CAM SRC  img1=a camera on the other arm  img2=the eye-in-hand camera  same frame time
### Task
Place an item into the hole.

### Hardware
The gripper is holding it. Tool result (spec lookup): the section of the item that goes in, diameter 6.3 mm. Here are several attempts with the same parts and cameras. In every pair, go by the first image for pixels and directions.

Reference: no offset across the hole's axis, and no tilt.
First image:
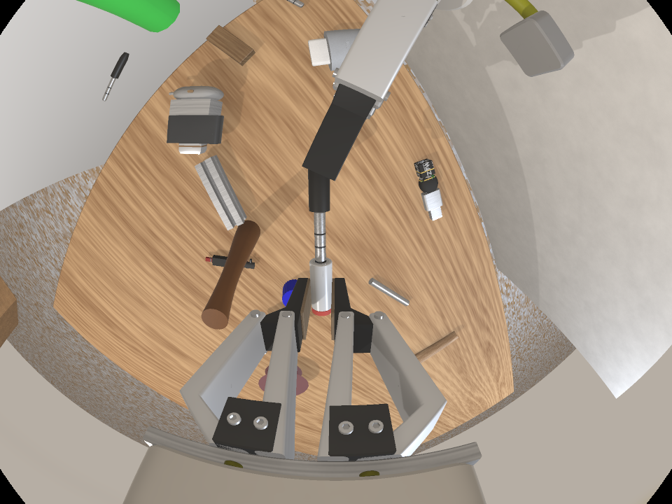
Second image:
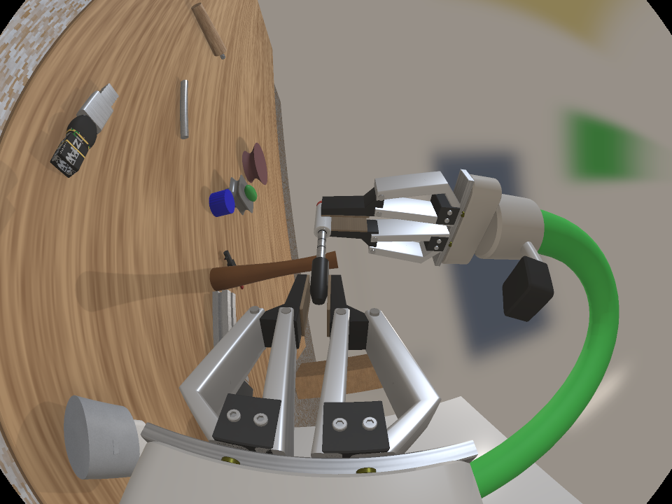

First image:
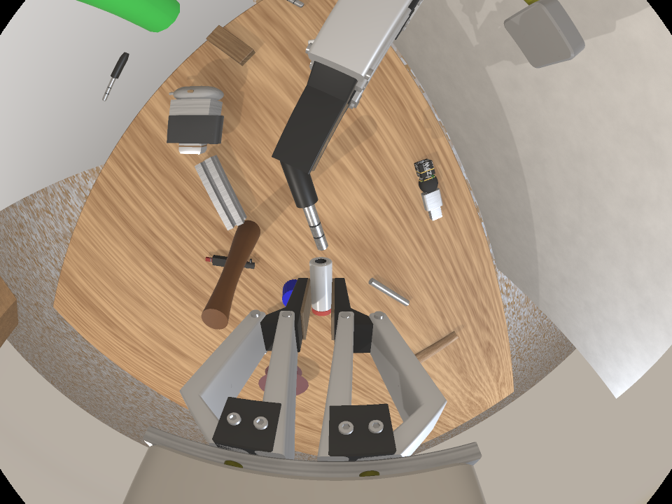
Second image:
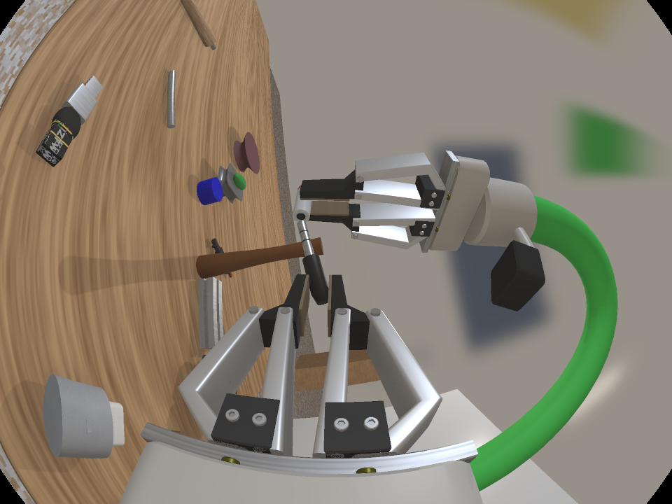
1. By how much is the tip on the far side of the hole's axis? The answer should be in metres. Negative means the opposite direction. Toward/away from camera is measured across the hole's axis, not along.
-0.0012

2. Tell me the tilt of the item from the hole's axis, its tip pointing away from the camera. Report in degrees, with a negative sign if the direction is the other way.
16
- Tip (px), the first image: (323, 248)
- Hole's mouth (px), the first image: (320, 261)
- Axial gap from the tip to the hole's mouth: 0.0086 m
